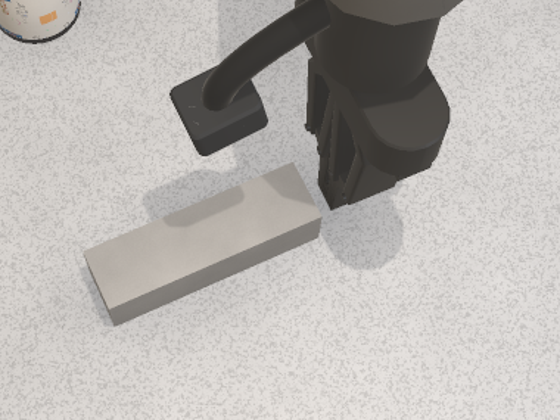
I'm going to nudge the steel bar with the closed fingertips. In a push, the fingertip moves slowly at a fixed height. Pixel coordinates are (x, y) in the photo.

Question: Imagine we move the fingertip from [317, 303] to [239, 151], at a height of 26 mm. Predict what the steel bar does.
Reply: It slides, and turns counterclockwise by about 50° (seen from above).
